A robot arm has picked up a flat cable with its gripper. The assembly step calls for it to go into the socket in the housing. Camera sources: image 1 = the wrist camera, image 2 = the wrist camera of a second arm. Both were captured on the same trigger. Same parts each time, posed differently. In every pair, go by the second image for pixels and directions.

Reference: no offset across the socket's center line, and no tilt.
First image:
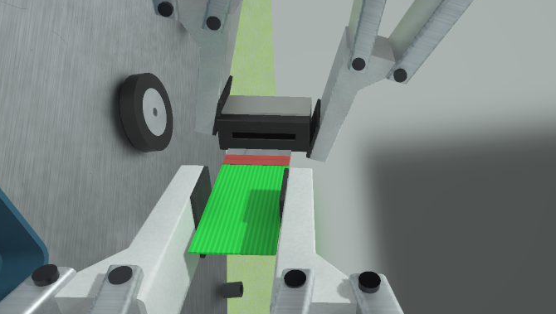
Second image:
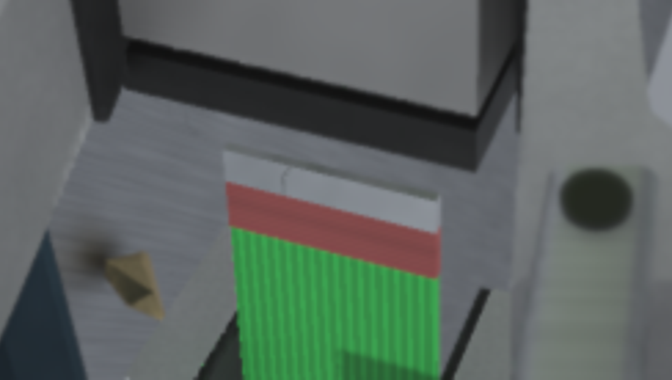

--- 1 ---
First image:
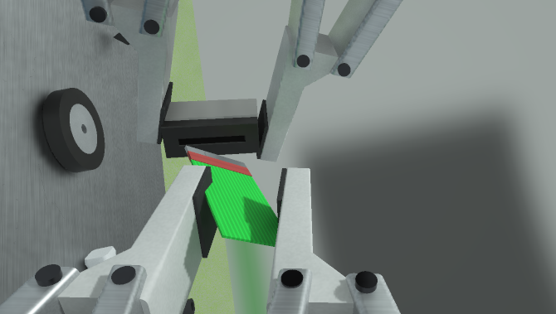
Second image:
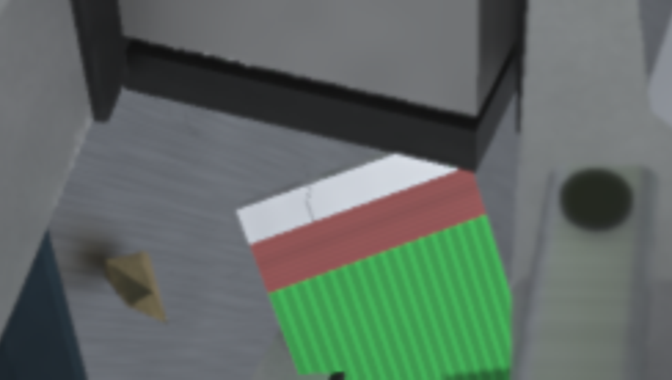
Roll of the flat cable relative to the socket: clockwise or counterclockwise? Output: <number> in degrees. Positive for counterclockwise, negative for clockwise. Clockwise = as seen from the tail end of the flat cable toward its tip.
-31
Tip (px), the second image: x=349, y=167

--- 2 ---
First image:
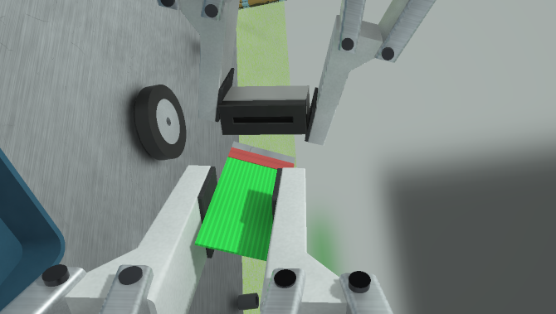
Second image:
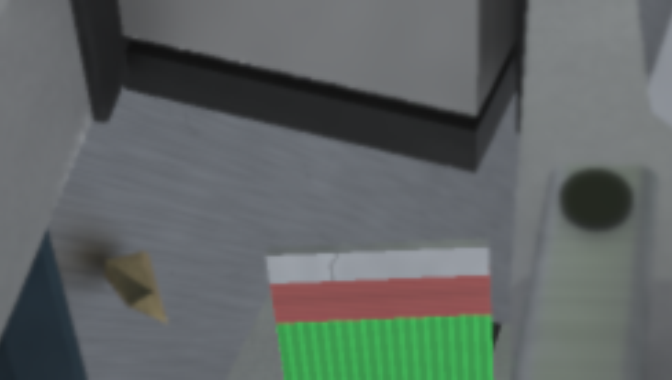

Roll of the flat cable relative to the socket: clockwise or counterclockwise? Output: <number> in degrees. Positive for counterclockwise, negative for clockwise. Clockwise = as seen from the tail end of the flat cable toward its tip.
-19
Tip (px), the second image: x=377, y=247

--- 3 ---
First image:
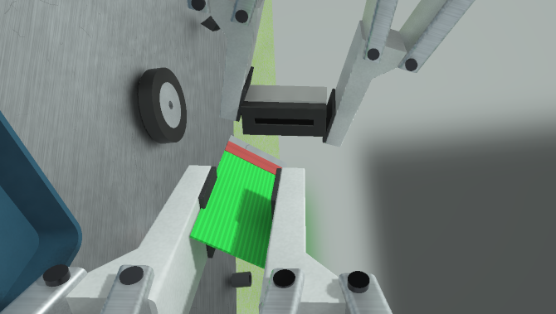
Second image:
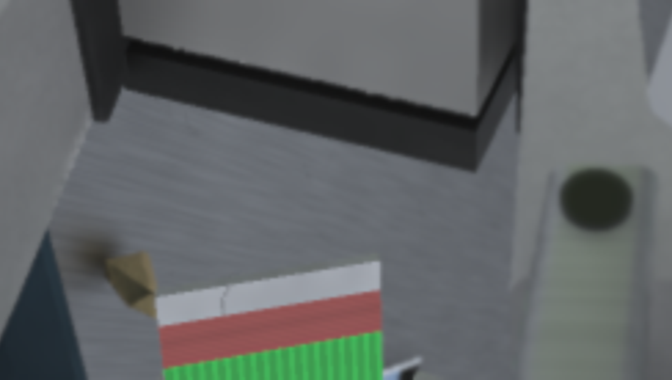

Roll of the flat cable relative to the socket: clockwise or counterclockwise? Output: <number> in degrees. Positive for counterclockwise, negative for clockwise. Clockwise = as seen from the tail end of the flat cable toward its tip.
-30
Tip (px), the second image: x=269, y=274

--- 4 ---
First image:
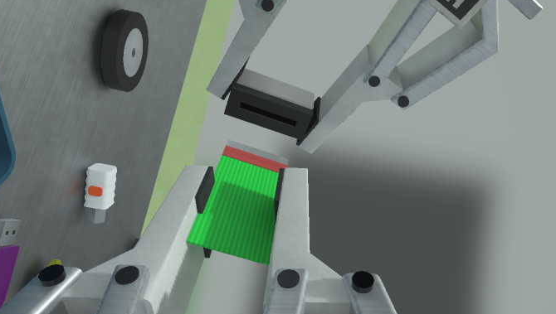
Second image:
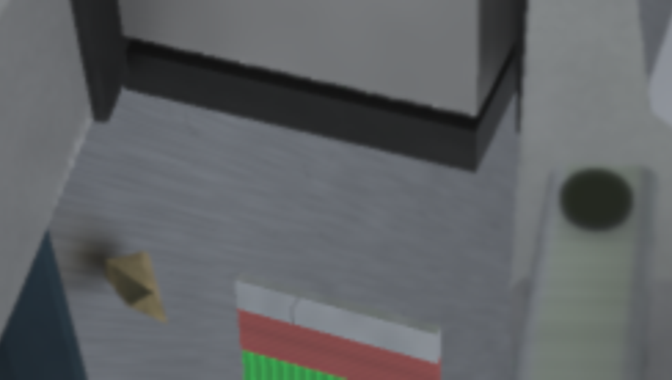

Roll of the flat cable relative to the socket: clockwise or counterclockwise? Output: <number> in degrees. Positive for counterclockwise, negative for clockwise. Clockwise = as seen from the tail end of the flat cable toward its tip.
0
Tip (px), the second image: x=336, y=302

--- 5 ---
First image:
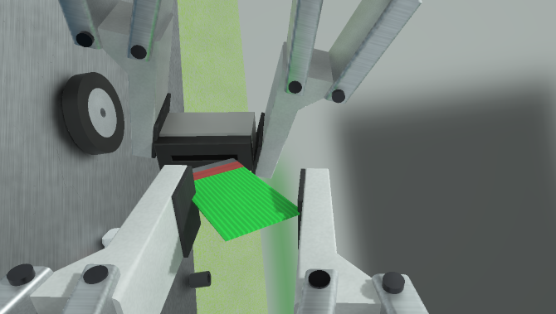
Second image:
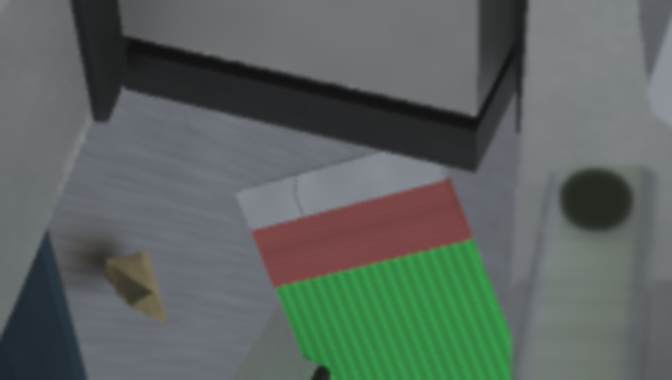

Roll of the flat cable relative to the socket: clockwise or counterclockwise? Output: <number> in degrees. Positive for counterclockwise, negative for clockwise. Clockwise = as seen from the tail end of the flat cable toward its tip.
0
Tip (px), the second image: x=331, y=164
